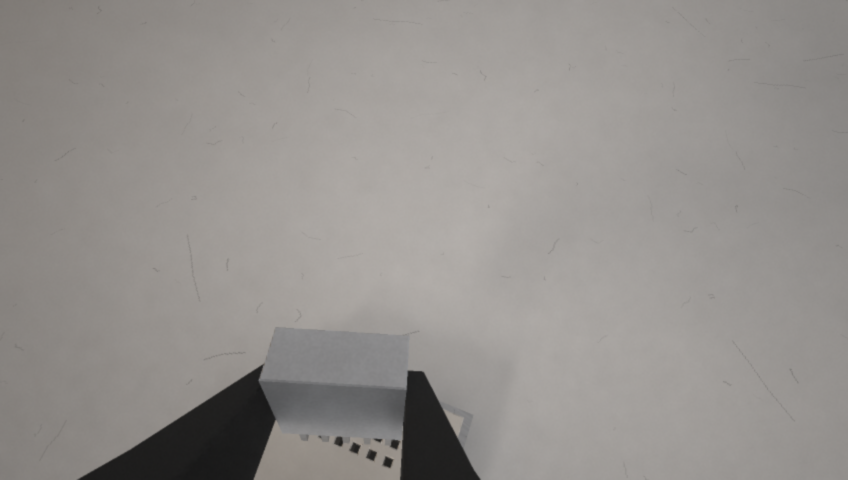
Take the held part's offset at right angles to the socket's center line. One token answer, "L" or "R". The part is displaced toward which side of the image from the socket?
L
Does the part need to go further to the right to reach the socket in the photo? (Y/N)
Y
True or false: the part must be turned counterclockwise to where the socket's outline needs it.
False
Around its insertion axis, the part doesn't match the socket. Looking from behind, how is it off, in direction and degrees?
Counter-clockwise by 18°
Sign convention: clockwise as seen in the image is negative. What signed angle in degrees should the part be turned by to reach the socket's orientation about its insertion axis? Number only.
-18
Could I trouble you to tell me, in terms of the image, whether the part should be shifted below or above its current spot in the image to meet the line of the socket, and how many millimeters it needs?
Below, 0.7 mm
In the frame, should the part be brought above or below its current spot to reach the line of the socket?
Below
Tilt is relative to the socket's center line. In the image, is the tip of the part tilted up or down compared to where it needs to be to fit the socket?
down
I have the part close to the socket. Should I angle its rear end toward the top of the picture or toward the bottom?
Bottom
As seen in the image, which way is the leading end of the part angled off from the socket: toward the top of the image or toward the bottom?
bottom
